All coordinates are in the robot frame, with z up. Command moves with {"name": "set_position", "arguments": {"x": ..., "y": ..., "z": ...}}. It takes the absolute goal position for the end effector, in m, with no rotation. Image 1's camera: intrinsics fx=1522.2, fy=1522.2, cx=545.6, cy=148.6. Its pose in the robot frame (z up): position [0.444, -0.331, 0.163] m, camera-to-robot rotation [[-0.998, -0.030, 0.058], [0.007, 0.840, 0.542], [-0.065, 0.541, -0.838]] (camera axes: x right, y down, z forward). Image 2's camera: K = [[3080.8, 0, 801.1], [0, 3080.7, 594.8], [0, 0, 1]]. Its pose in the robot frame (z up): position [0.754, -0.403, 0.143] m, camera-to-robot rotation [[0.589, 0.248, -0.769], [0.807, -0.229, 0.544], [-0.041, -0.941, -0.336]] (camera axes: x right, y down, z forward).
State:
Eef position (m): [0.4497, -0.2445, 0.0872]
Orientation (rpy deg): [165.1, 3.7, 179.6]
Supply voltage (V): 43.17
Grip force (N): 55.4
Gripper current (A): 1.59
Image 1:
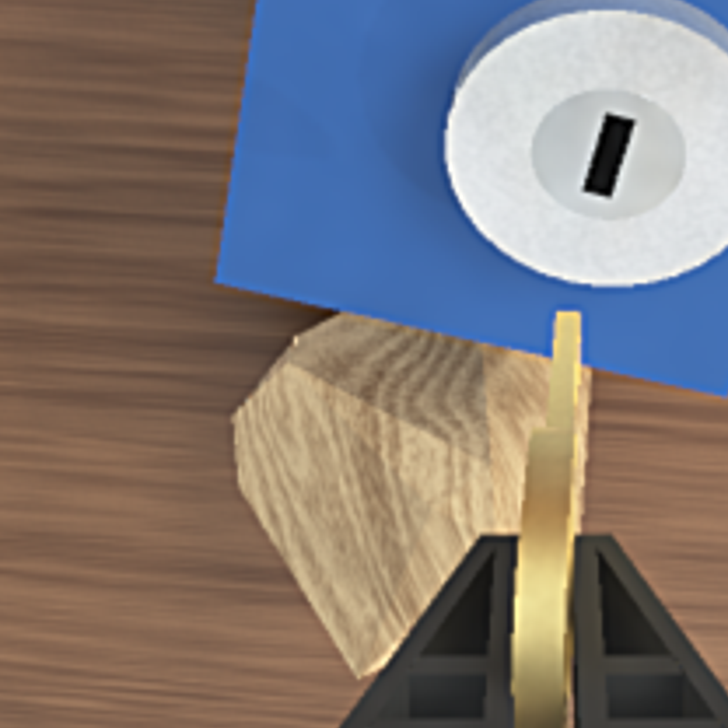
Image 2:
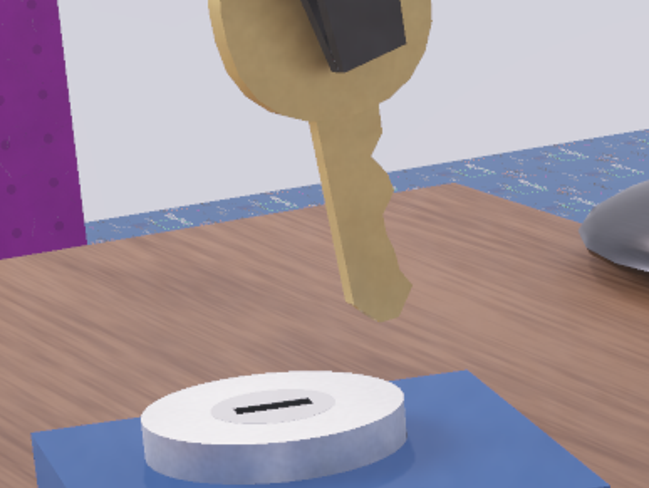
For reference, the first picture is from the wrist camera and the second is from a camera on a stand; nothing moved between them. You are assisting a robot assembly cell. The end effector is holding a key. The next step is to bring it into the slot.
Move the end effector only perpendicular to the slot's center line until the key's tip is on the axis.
{"name": "set_position", "arguments": {"x": 0.4466, "y": -0.2580, "z": 0.0872}}

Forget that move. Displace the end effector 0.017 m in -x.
{"name": "set_position", "arguments": {"x": 0.4327, "y": -0.2445, "z": 0.0872}}
